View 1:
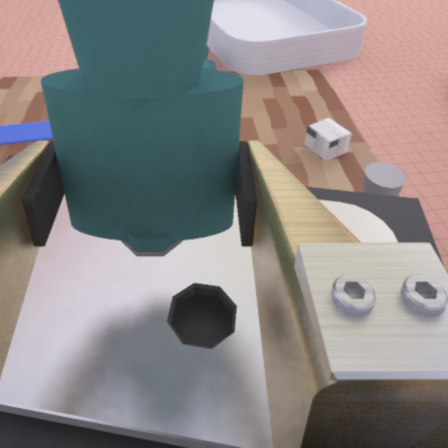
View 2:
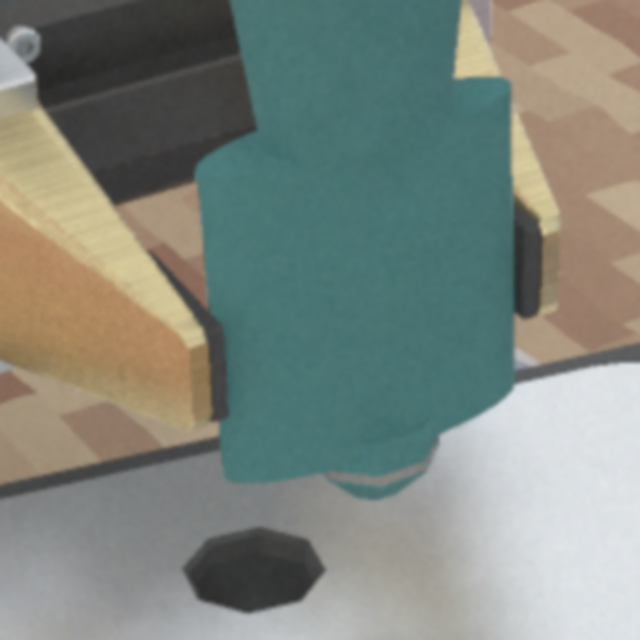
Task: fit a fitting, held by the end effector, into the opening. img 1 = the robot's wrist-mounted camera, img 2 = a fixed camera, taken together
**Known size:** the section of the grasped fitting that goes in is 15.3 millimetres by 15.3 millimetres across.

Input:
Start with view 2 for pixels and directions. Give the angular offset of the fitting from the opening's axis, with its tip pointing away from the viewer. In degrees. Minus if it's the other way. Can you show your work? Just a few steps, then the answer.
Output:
If it were straight, the fitting would be seen about 55° from end-on
It's seen about 56° from end-on
Its top leans 56 - 55 = 1° away from the viewer, so its tip points toward the viewer
Answer: -1
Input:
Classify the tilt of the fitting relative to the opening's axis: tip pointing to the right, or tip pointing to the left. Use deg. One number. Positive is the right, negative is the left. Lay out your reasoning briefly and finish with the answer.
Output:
Tip at (374, 485)
50 mm back along its center line: (356, 123)
If it were straight, that would be at (365, 126)
The difference has a component of 8.1 px to the left
At about 8.81 px/mm, that's 8.1 / 8.81 = 0.9 mm
Its top leans asin(0.9 / 50) = 1° that way, so its tip points to the right
Answer: 1
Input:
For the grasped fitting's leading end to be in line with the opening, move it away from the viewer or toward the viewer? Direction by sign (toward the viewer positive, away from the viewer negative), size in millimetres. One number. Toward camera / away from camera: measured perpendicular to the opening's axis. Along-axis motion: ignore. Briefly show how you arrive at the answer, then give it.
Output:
View 2: tip at (374, 485), opening at (253, 569)
View 1: tip at (153, 244), opening at (202, 313)
Let g be the gap along the axis, d the offset away from view 2's camera, and s the offset to the right in view 2
s ≈ 15.7 mm
In view 2 it looks 9.6 mm out along the axis: 0.8 g + 0.6 d - 0.02 s = 9.6
In view 1 it looks 15.9 mm out along the axis: 0.54 g - 0.76 d + 0.36 s = 15.9
Solving: g = 14.7 mm, d = -3.1 mm
Answer: -3.1
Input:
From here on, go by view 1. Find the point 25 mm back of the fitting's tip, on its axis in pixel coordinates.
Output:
(148, 172)
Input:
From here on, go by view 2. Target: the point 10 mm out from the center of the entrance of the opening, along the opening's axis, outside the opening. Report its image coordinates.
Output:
(250, 506)
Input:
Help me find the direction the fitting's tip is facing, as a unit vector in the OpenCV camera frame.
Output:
[0.07, 0.82, 0.57]
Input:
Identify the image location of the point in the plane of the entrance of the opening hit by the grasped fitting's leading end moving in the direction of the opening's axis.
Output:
(376, 578)
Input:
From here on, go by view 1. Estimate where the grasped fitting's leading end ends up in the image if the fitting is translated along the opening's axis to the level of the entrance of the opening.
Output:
(156, 280)
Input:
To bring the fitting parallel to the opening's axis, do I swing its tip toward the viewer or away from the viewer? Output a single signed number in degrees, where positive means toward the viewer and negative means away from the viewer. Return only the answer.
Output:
1
